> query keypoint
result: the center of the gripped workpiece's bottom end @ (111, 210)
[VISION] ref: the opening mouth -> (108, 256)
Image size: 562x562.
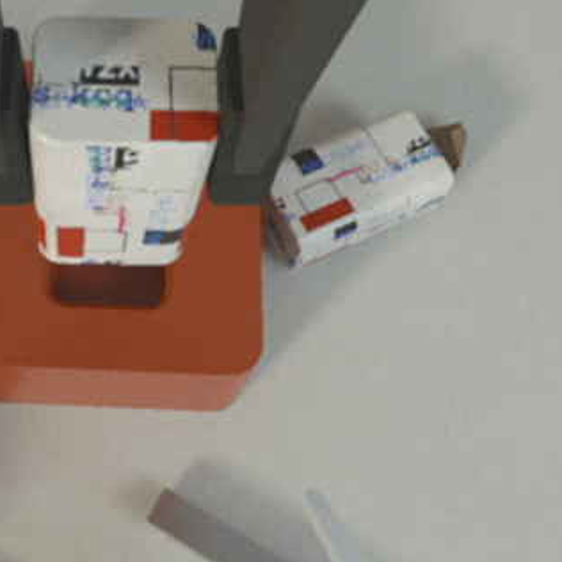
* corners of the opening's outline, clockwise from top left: (54, 211), (167, 215), (165, 303), (47, 298)
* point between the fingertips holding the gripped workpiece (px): (120, 166)
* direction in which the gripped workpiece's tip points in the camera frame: [-0.05, 0.44, 0.90]
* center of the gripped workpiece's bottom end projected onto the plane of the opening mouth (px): (112, 284)
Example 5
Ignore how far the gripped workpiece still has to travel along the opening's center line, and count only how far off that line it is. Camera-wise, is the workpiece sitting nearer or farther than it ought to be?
nearer
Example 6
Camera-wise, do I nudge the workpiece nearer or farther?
farther
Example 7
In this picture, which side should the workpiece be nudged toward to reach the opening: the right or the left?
It should be nudged toward the left.
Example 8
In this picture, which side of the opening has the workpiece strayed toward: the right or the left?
It has strayed toward the right.
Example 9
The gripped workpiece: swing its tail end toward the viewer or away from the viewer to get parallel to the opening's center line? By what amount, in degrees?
away, 0.2°
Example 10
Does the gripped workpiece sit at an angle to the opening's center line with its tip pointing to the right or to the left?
left
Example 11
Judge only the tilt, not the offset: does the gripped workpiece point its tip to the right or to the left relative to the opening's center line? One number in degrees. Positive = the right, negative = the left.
-2.9
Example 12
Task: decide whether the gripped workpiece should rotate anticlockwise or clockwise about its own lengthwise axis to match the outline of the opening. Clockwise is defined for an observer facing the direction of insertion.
clockwise
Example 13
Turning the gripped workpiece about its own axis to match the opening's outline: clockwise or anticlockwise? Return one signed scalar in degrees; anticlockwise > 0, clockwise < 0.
-2.5
